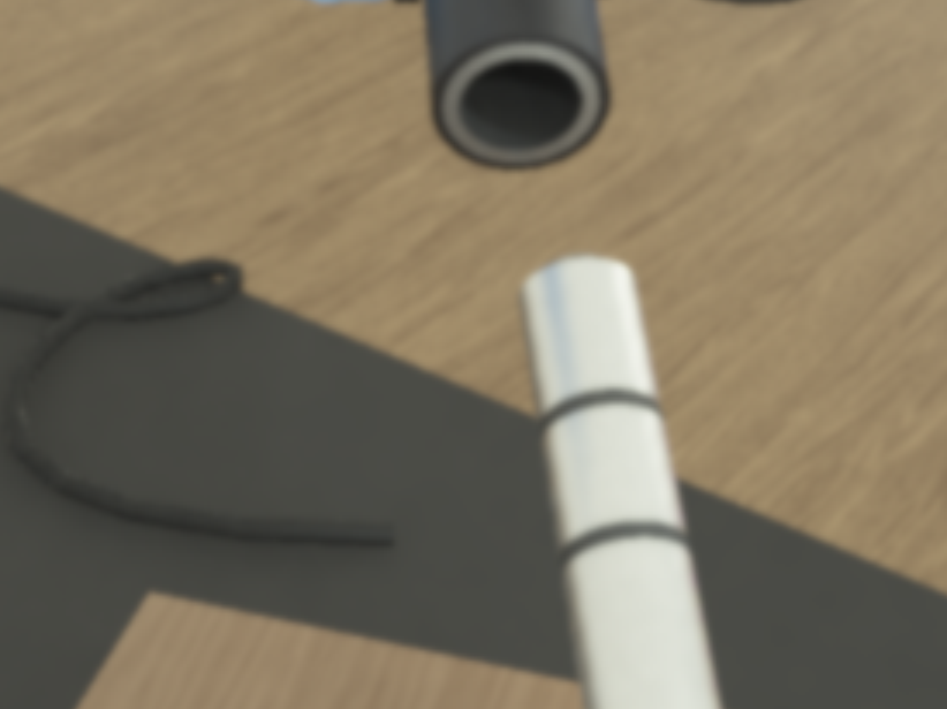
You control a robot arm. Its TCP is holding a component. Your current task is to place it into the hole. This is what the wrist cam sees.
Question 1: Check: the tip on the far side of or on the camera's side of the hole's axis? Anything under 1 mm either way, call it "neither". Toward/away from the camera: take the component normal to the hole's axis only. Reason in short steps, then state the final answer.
Tip at (574, 278), hole at (520, 104)
Gap along the axis ≈ 9.4 mm
Pushed straight in, it lands at (558, 160)
Its miss has a component of 59.9 px away from the camera
Scale that way ≈ 13.1 px/mm
Offset = 59.9 / 13.1 = 4.6 mm
=> Far side

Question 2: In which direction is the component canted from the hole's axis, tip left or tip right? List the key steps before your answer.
Tip at (574, 278)
20 mm back along its center line: (634, 615)
If it were straight, that would be at (613, 582)
The difference has a component of 18.0 px right
At about 20.97 px/mm, that's 18.0 / 20.97 = 0.9 mm
Its rear end leans asin(0.9 / 20) = 3° that way, so its tip points left
=> Left

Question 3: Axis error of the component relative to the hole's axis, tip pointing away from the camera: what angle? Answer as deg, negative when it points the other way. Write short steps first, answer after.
Tip at (574, 278)
20 mm back along its center line: (634, 615)
If it were straight, that would be at (613, 582)
The difference has a component of 40.4 px away from the camera
At about 12.03 px/mm, that's 40.4 / 12.03 = 3.4 mm
Its rear end leans asin(3.4 / 20) = 10° that way, so its tip points towards the camera
=> -10
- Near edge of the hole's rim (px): (514, 56)
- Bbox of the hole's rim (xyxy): [458, 56, 583, 150]
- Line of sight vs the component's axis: 56 deg
